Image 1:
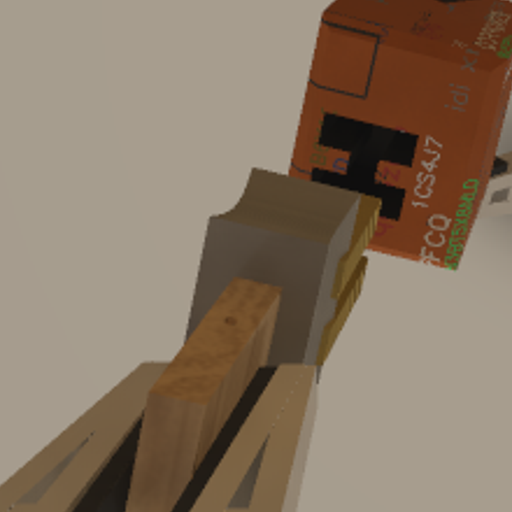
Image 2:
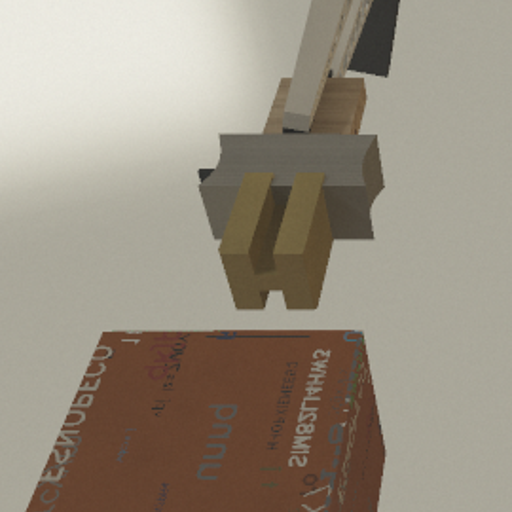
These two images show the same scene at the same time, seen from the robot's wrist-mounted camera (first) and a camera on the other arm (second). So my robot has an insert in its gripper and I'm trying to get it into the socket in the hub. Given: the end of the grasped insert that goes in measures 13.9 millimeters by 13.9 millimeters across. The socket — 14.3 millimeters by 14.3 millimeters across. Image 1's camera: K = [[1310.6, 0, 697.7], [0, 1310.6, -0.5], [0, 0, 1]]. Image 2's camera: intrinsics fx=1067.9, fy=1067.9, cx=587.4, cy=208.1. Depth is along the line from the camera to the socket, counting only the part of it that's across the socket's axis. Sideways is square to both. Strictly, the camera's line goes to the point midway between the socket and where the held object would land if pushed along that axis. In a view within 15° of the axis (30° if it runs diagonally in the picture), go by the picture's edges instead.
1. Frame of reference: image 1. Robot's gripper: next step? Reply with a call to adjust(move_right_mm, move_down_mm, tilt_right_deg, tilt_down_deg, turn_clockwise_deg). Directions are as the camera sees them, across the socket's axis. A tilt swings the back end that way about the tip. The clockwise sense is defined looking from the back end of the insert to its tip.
adjust(-0.2, 0.0, 0, 0, 0)
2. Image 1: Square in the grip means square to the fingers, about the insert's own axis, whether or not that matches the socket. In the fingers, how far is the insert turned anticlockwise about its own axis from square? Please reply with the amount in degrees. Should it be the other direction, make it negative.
-13
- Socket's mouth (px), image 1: [362, 167]
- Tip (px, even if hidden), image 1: [321, 231]
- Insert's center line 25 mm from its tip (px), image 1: [263, 320]
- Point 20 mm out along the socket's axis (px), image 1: [327, 219]
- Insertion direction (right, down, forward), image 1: [-0.02, -0.23, 0.97]
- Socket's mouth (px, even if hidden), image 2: [234, 398]
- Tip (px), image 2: [268, 282]
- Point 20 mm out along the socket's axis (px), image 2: [263, 300]
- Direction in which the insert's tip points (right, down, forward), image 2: [0.01, 0.67, -0.75]
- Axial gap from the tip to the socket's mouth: 24.0 mm
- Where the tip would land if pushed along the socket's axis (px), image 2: [234, 398]
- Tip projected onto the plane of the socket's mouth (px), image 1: [363, 167]
